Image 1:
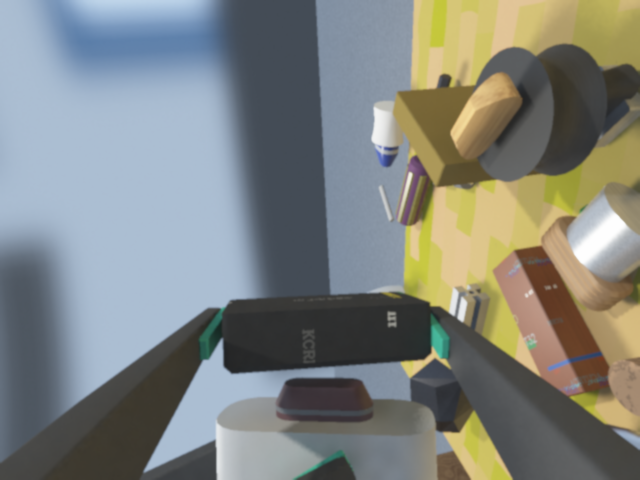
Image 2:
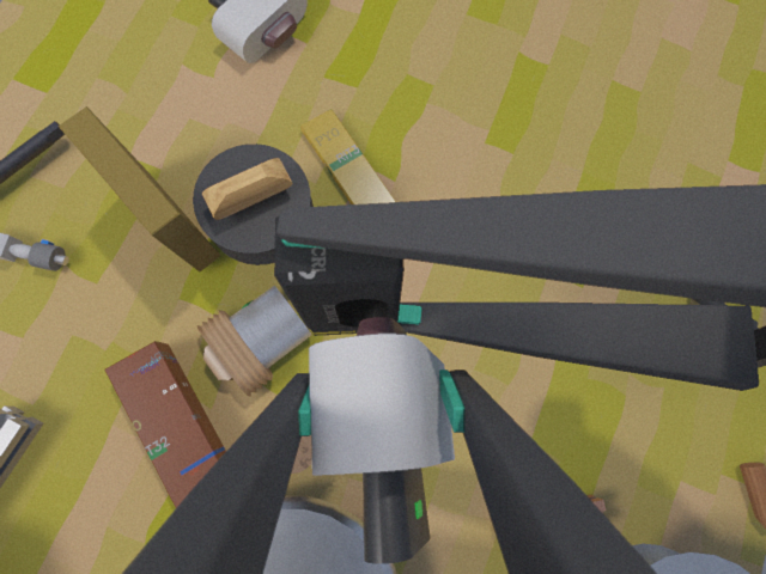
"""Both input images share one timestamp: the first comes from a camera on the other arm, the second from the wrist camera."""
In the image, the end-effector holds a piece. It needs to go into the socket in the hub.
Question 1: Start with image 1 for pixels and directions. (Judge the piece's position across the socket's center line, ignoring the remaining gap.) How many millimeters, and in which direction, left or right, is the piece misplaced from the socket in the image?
3.2 mm, left
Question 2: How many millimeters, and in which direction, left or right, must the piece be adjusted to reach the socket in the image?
3.2 mm, right
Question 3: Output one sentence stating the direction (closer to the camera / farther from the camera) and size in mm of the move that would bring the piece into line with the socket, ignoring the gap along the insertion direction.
Move it 6.1 mm farther from the camera.
